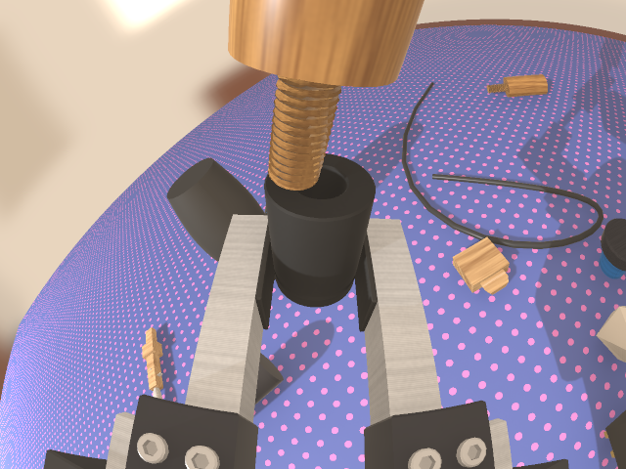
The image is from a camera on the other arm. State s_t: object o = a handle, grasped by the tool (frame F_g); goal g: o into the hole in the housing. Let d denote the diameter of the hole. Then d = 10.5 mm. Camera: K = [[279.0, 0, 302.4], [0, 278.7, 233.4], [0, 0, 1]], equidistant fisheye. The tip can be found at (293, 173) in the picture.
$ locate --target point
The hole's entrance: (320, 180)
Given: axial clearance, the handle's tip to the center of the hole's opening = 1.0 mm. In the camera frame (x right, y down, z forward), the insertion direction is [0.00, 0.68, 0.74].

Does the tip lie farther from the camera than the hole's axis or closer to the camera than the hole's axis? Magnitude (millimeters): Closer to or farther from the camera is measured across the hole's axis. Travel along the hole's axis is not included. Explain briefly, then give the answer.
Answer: Tip at (293, 173), hole at (320, 180)
Gap along the axis ≈ 1.0 mm
Pushed straight in, it lands at (293, 177)
Its miss has a component of 2.6 px farther from the camera
Scale that way ≈ 3.07 px/mm
Offset = 2.6 / 3.07 = 0.8 mm
So: 0.8 mm farther
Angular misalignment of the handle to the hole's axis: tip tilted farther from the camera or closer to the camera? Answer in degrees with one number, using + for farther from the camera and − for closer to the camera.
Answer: 7
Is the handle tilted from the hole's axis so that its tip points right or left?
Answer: Left
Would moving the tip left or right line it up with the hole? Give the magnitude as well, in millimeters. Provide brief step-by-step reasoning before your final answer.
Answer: Tip at (293, 173), hole at (320, 180)
Gap along the axis ≈ 1.0 mm
Pushed straight in, it lands at (293, 177)
Its miss has a component of 26.6 px left
Scale that way ≈ 5.24 px/mm
Offset = 26.6 / 5.24 = 5.1 mm
So: 5.1 mm right
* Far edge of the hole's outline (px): (319, 165)
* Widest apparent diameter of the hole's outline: 55 px
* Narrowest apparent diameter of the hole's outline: 32 px
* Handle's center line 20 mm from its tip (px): (310, 75)
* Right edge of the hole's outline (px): (347, 181)
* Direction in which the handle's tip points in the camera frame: [-0.14, 0.58, 0.80]
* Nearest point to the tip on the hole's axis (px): (320, 176)
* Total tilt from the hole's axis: 11 degrees
